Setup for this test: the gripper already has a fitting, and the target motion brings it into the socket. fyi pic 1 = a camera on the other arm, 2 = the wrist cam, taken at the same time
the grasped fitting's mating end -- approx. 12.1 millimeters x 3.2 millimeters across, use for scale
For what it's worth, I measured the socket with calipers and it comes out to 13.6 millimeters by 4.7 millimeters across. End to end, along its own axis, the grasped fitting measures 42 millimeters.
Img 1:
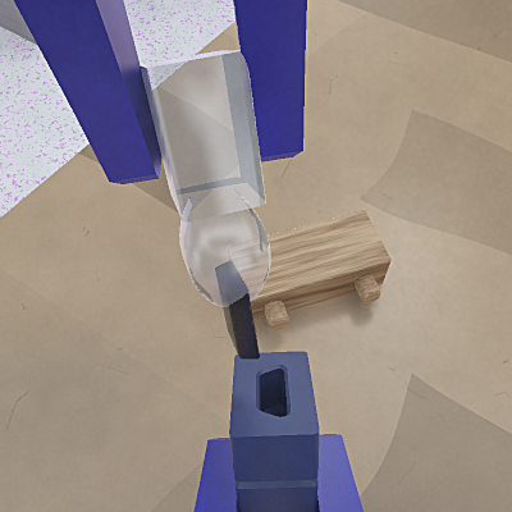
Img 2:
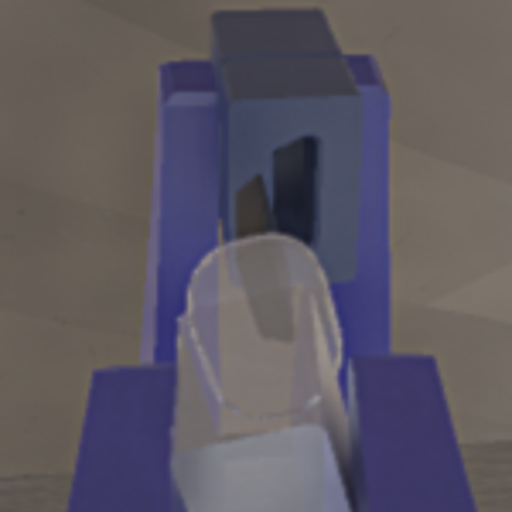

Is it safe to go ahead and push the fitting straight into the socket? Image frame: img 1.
Not yet. Swing the fitting's tail end 5° right, pivoting on its leading end. Roll it 15° clockwise, as seen from its tail end. Move the fitting 4.7 mm right and 1.9 mm closer to the camera. Then slide it straight in.
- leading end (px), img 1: (242, 342)
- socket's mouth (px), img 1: (272, 389)
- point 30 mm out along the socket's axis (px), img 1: (265, 223)
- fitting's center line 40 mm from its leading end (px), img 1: (190, 73)
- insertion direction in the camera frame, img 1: [0.05, 0.83, 0.55]
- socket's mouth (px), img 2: (295, 194)
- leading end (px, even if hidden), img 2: (260, 224)
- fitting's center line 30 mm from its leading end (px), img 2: (269, 419)
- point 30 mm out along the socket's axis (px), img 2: (342, 361)
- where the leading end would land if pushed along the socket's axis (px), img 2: (251, 182)
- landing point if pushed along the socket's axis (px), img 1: (245, 384)
